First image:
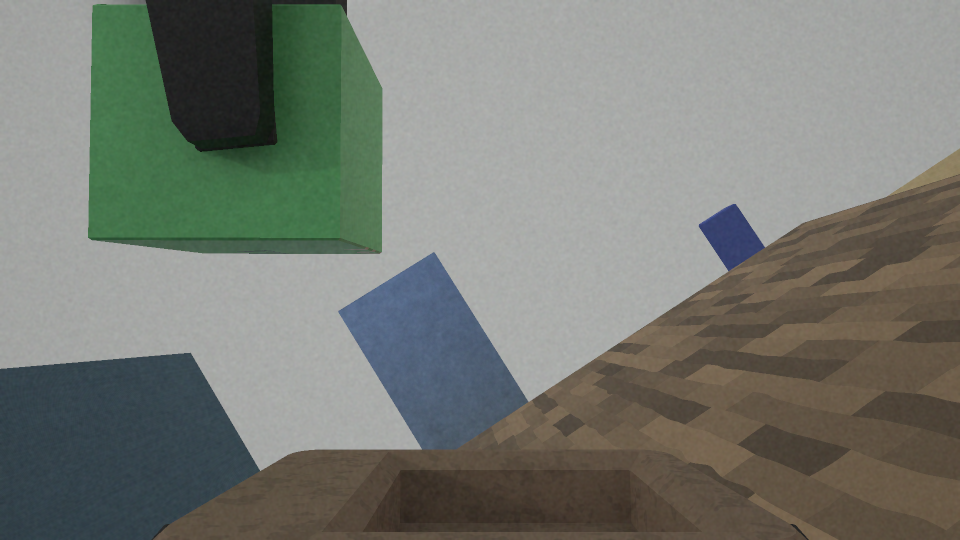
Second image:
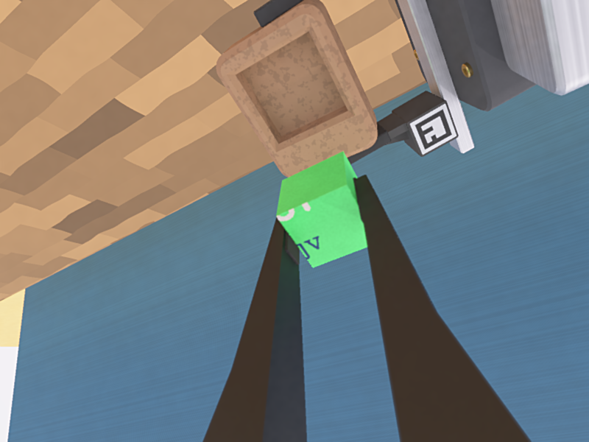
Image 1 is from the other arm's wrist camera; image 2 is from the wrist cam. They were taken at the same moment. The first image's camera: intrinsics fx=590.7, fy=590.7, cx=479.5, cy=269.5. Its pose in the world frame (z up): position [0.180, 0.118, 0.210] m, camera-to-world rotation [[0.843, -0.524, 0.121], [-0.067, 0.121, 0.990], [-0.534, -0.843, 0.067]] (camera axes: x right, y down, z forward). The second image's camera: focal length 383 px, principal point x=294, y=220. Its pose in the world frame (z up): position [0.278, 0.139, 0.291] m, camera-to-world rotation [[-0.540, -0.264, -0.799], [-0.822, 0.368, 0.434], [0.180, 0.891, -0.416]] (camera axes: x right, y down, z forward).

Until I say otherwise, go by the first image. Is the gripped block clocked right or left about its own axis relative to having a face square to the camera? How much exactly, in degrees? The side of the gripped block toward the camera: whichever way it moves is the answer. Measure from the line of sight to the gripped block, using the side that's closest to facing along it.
Left, 20 degrees
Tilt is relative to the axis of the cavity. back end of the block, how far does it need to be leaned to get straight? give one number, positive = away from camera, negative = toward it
+5°
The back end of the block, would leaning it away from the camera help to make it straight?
Yes
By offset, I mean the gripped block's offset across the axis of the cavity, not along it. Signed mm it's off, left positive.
28.8 mm
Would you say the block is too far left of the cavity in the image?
Yes
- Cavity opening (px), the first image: x=523, y=481
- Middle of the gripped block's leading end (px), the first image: x=260, y=248
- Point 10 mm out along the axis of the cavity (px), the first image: x=522, y=387
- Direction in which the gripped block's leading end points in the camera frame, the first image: [0.00, 1.00, -0.03]
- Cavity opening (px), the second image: x=291, y=94
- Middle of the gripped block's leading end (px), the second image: x=327, y=192
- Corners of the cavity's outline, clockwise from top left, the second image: x=233, y=76, x=308, y=32, x=348, y=112, x=277, y=146
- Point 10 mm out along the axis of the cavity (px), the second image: x=287, y=105
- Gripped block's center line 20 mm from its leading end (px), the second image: x=328, y=226
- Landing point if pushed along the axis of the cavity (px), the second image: x=331, y=156
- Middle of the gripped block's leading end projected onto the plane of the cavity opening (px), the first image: x=249, y=485
